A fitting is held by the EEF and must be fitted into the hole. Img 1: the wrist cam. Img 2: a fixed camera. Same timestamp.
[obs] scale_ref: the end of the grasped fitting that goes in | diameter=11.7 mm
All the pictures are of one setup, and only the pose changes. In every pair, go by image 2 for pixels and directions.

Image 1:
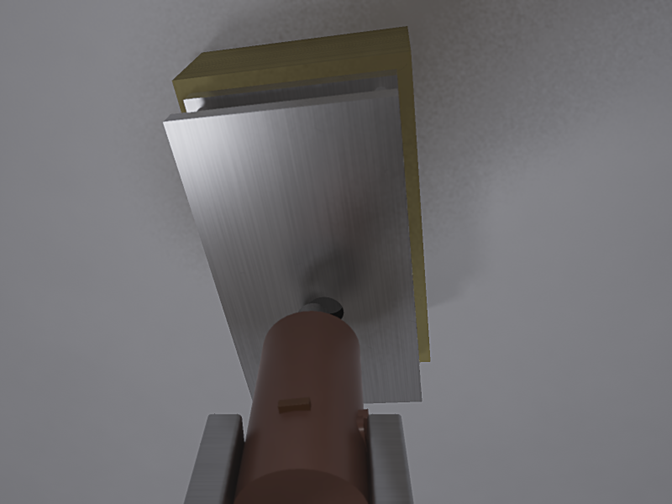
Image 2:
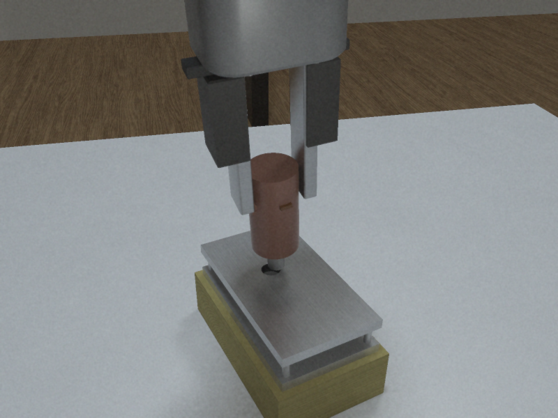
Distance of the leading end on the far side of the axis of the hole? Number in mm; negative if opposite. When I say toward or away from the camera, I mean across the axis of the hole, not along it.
+1
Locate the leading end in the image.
(276, 264)

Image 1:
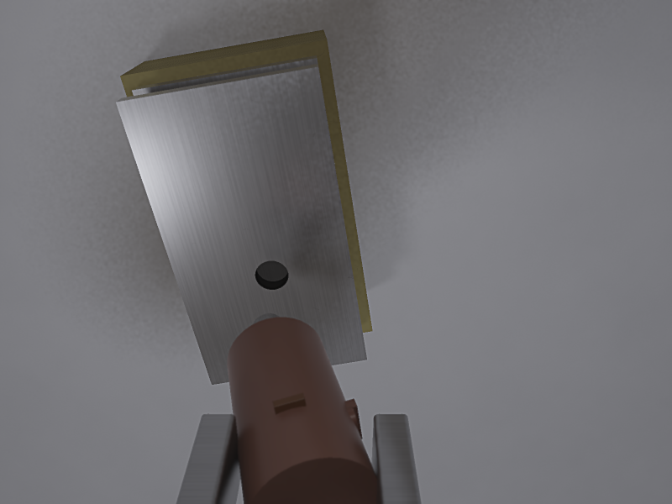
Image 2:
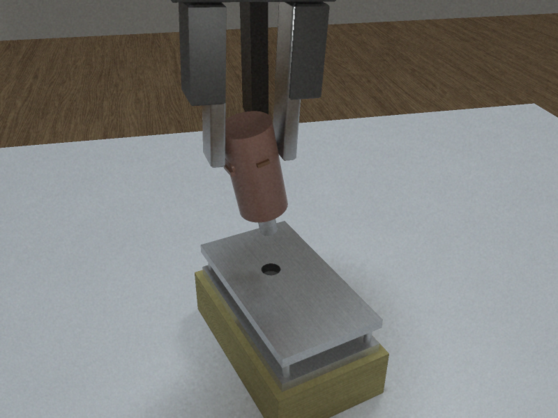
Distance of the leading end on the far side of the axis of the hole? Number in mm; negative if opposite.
+4
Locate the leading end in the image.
(268, 230)

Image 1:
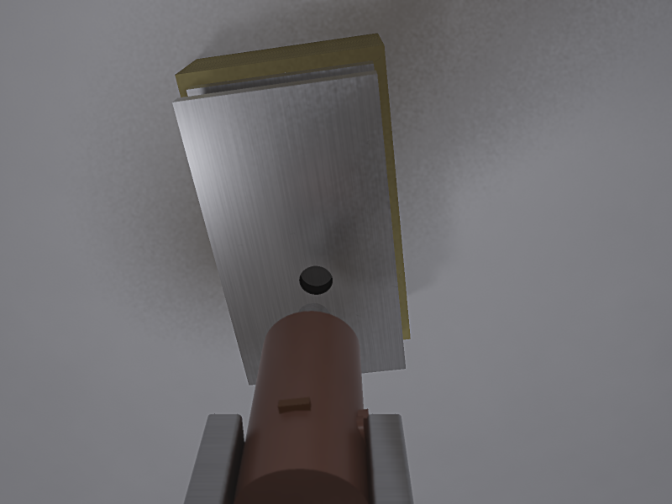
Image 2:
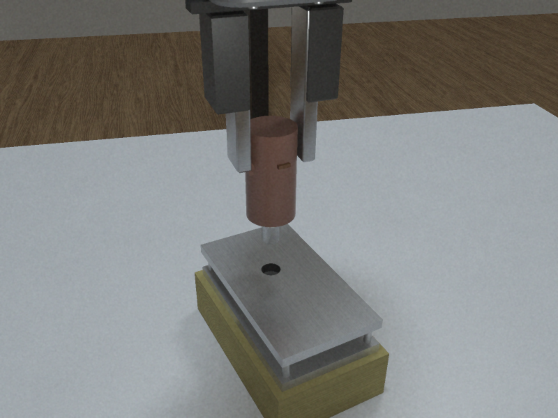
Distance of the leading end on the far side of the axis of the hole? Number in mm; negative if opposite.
0
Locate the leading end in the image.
(270, 239)

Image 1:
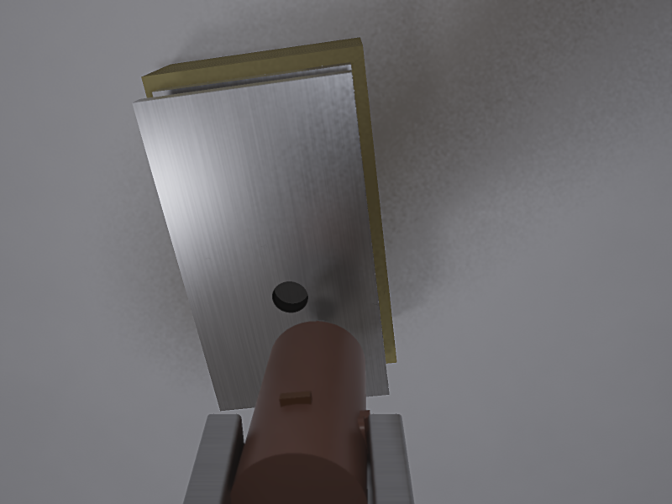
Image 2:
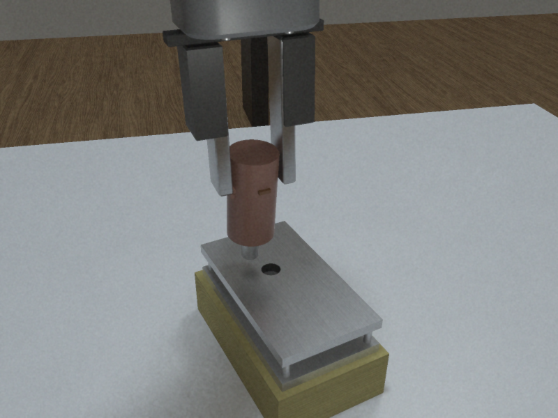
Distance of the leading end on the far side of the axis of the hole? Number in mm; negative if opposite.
+6
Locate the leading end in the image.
(249, 254)

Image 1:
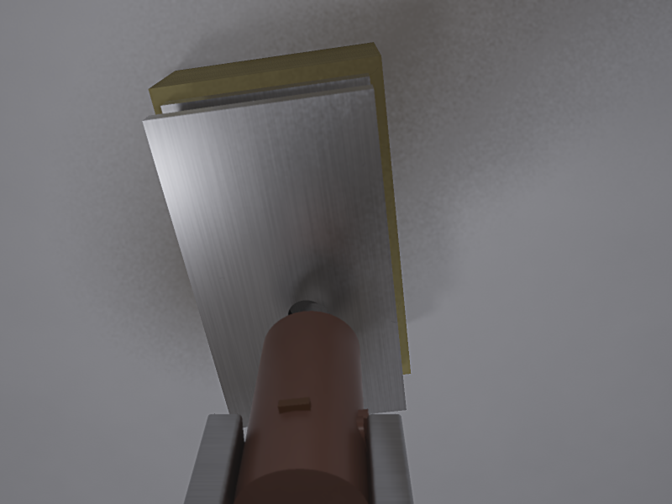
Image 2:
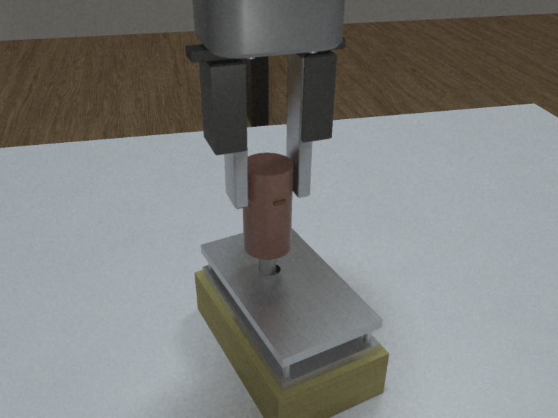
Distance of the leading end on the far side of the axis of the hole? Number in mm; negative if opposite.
-1
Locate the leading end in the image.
(267, 269)

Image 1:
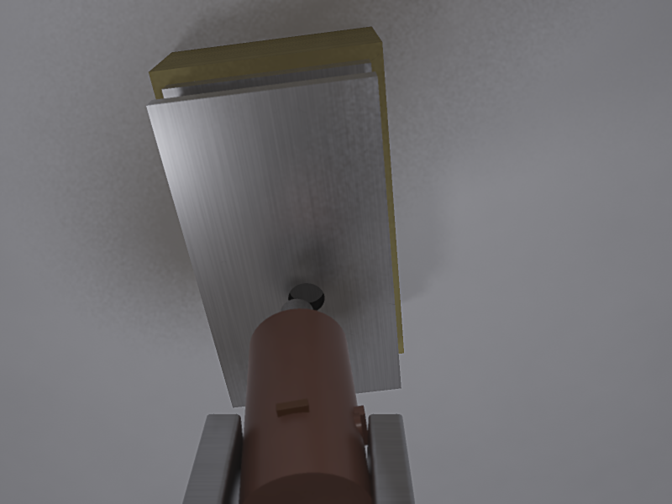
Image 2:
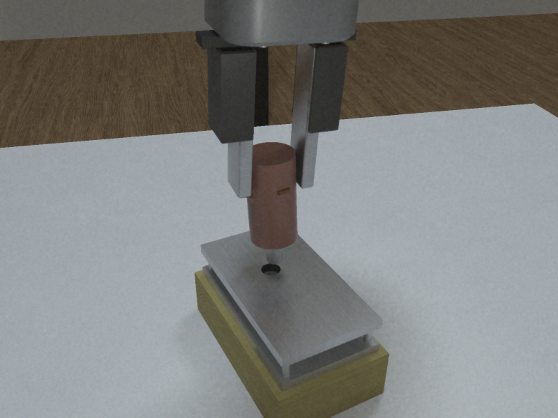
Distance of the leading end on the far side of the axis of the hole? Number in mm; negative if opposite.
+2
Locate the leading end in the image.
(275, 259)
